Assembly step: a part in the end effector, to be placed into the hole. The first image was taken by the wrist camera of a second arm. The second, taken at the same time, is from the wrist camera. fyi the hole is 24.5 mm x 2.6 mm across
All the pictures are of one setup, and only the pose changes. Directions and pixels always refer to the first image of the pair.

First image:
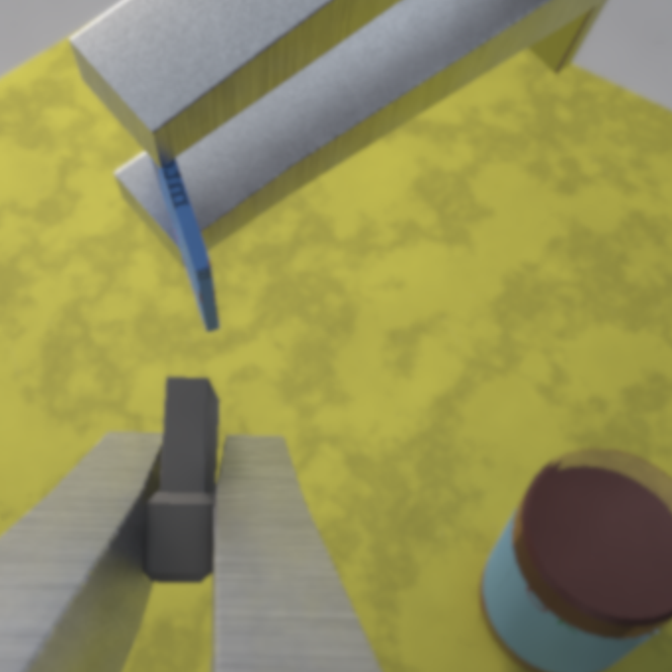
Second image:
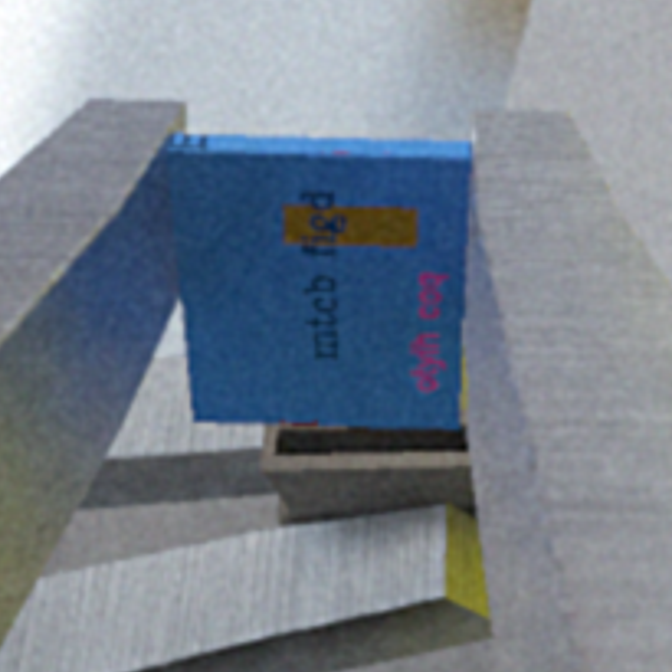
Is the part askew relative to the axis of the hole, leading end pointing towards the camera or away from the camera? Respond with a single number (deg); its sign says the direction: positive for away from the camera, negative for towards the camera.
-9
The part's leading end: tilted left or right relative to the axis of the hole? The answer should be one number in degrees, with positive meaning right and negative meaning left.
+19
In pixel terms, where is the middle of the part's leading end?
(209, 303)
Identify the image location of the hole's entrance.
(196, 389)
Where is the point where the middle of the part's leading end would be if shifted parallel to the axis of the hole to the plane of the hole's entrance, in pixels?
(205, 385)

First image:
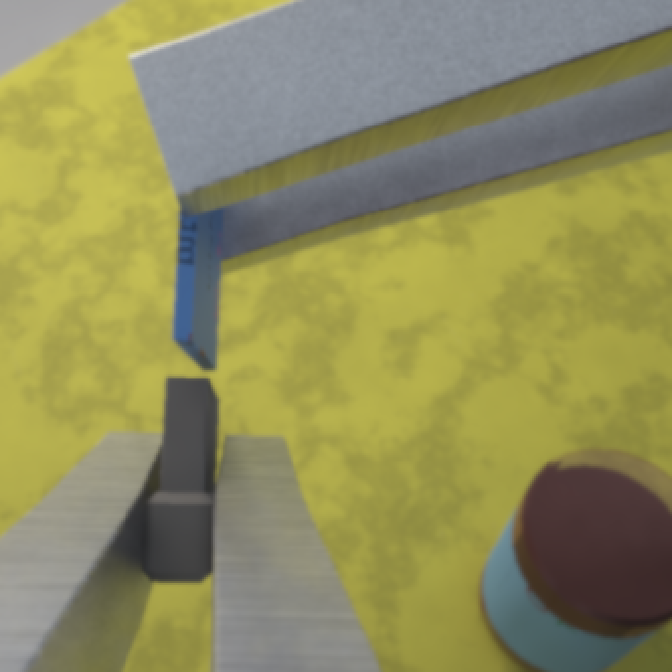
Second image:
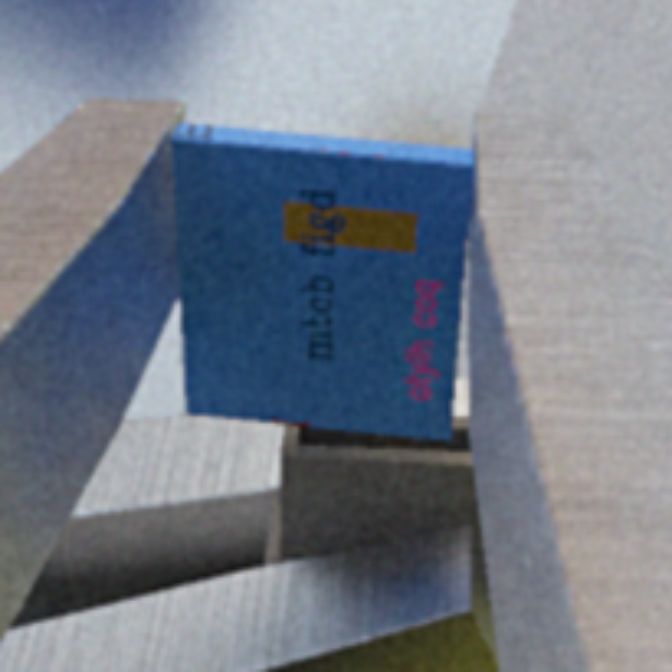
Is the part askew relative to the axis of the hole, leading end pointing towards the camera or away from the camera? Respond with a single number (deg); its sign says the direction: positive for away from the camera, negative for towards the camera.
0
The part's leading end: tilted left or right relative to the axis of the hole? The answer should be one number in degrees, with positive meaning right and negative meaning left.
0
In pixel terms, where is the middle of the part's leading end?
(197, 357)
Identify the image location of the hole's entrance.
(196, 389)
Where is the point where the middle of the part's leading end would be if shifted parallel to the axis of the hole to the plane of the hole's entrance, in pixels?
(195, 380)

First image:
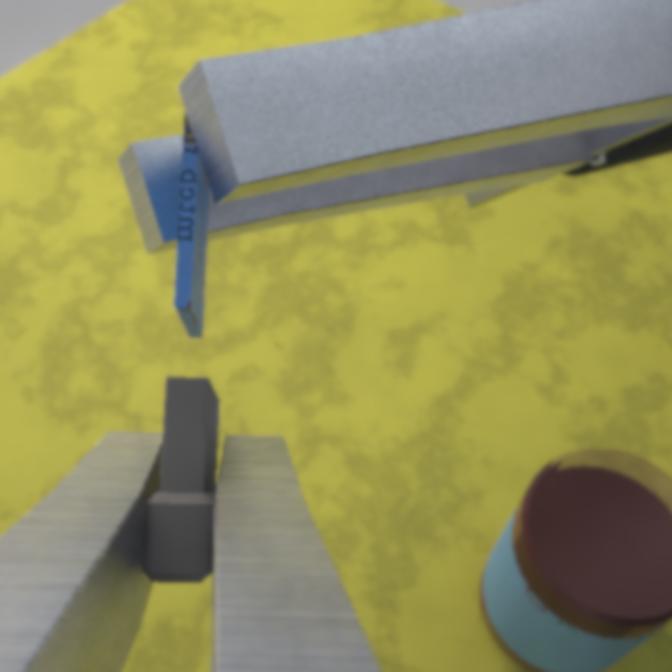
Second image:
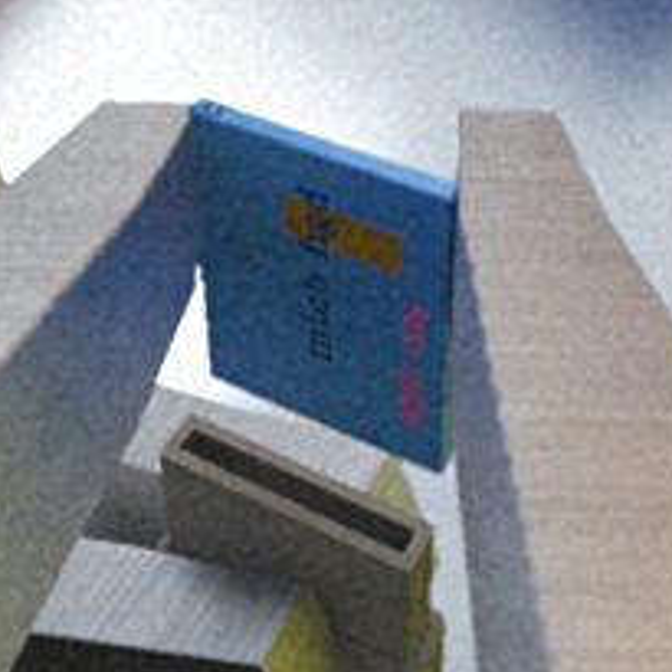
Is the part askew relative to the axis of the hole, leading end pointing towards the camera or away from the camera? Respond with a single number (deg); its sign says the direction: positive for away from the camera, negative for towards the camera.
+1
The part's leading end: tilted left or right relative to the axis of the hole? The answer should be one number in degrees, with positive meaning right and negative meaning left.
0
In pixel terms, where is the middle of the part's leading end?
(189, 324)
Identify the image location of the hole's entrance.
(196, 389)
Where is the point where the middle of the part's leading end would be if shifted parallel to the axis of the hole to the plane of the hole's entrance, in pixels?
(186, 391)

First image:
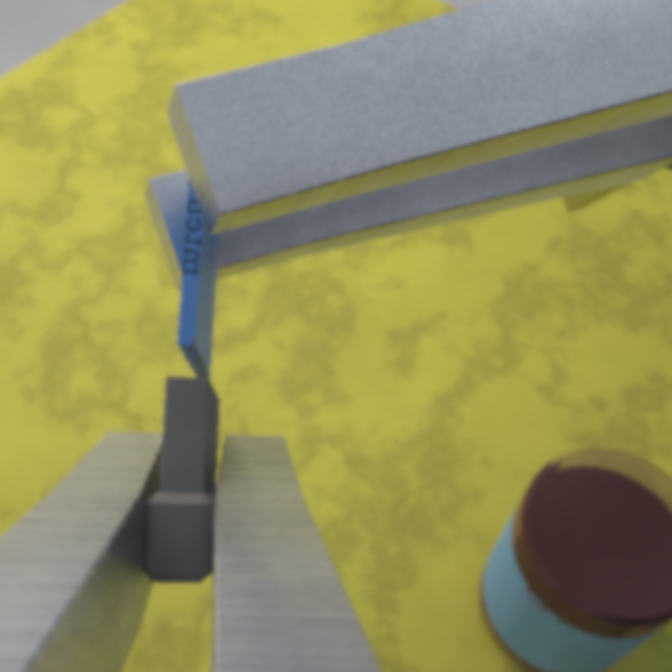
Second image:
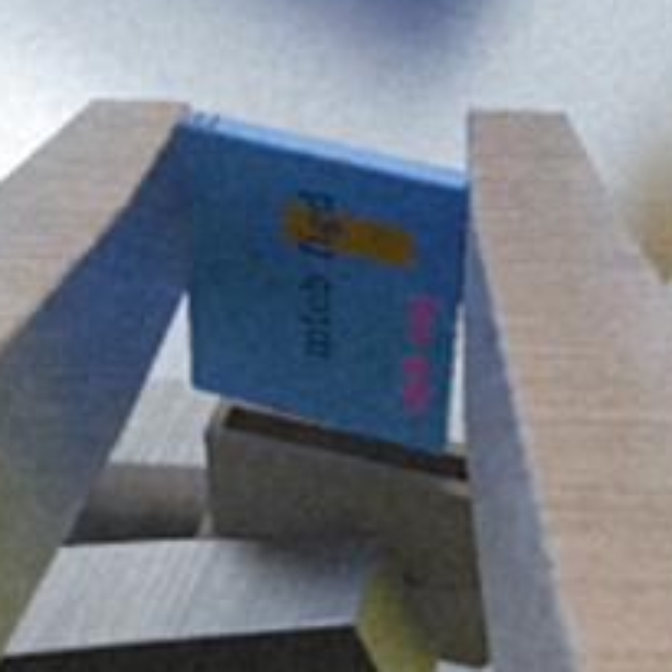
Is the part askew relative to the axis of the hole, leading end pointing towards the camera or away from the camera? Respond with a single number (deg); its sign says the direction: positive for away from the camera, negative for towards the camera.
-2
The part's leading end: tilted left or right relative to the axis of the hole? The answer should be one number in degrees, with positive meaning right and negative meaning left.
-1
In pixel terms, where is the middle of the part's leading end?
(195, 363)
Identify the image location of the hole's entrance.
(196, 389)
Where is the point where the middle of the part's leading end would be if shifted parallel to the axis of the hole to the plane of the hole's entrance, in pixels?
(194, 387)

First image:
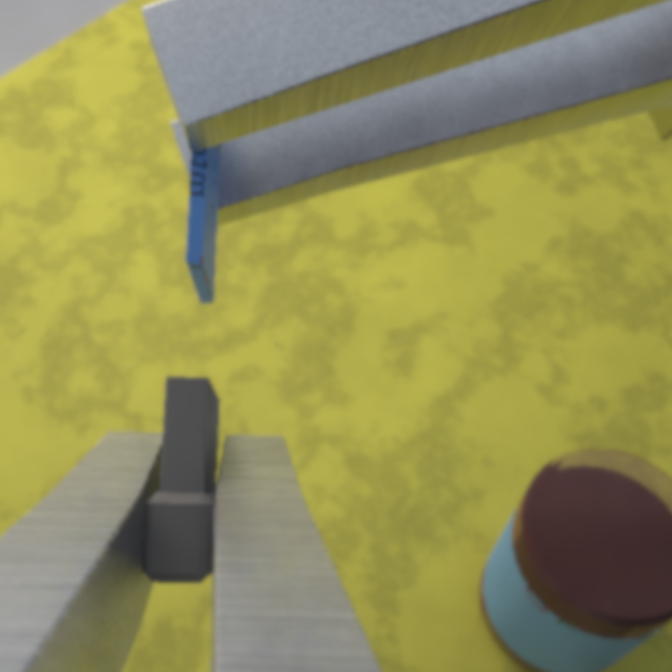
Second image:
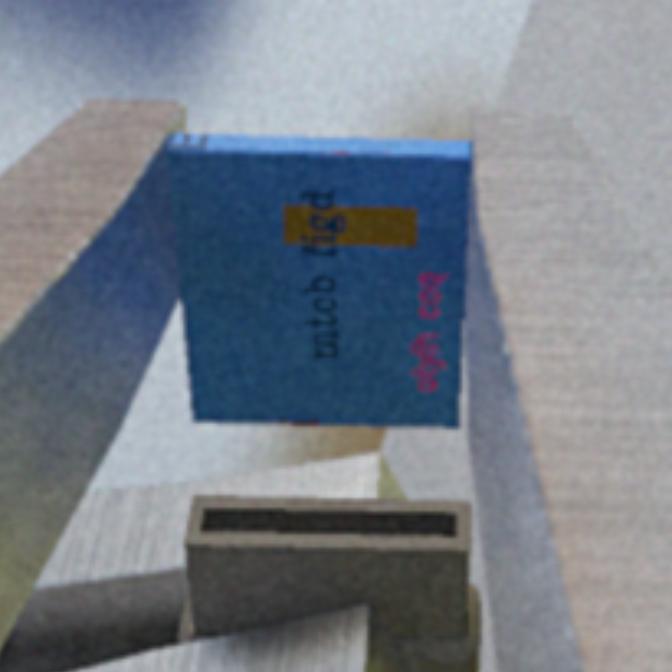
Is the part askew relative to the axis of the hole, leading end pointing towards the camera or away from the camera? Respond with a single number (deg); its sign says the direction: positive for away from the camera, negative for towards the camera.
0
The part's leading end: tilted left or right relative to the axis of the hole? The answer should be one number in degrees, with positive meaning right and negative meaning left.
0
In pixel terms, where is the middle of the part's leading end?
(201, 285)
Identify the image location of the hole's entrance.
(196, 389)
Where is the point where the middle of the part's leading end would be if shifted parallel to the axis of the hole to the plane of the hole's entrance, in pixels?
(196, 389)

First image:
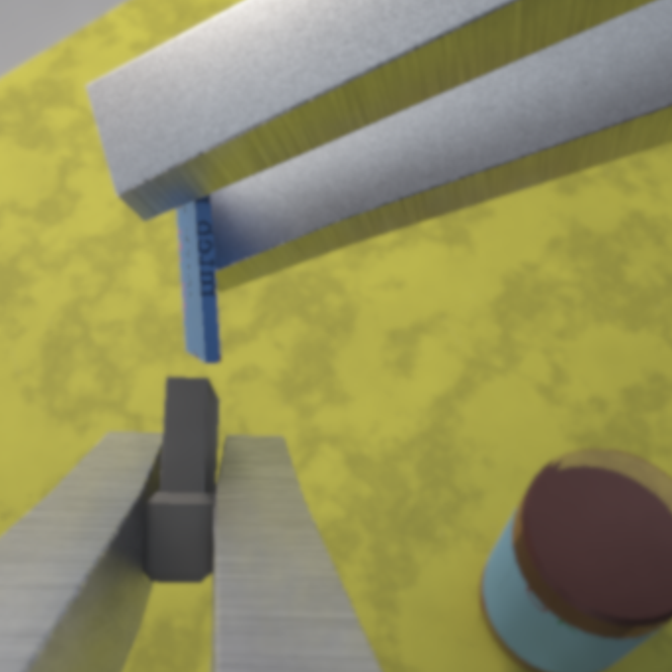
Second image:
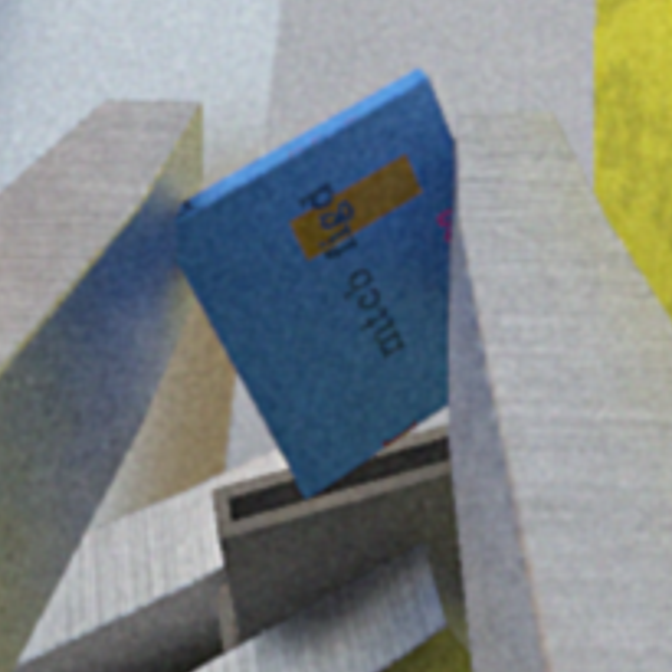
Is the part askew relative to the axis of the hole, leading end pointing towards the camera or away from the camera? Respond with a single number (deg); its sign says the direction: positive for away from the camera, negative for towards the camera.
+13
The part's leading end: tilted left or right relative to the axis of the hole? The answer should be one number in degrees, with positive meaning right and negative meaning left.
+7
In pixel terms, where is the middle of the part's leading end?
(202, 356)
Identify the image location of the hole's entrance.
(196, 389)
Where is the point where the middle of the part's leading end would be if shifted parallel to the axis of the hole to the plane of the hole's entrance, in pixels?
(200, 394)
